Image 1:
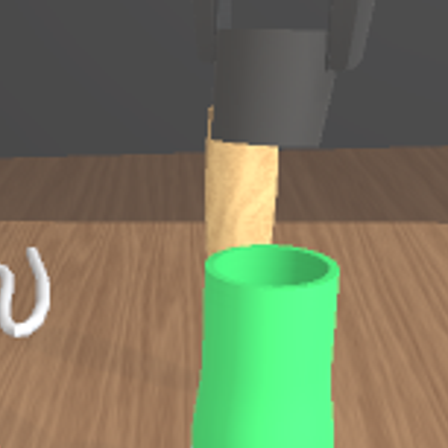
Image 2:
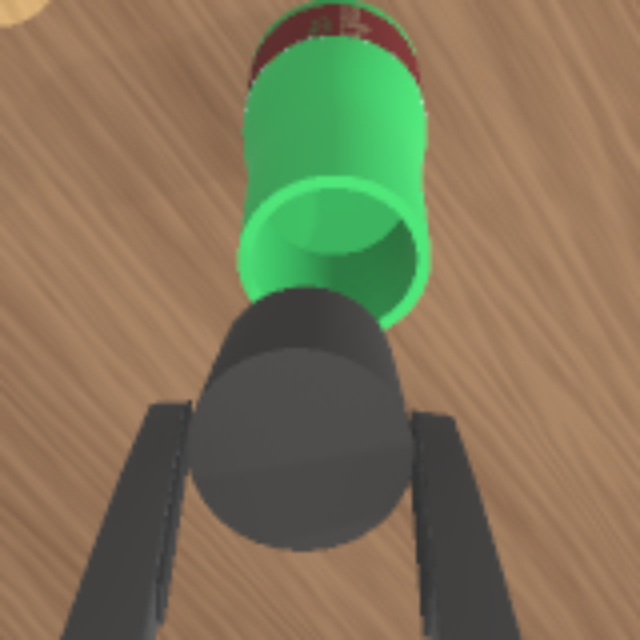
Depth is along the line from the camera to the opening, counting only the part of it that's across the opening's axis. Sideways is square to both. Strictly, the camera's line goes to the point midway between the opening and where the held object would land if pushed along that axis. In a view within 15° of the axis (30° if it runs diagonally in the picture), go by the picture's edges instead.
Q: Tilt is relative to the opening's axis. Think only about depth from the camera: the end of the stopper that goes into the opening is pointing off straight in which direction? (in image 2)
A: Away from the camera
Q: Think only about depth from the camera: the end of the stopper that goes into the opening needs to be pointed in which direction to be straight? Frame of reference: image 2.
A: Toward the camera
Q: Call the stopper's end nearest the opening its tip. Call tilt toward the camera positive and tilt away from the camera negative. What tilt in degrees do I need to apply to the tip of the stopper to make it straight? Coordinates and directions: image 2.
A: +11°
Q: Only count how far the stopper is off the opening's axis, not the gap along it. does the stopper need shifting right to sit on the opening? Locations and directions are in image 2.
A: yes
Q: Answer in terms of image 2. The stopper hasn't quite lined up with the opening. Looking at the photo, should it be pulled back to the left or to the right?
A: It should be pulled back to the right.
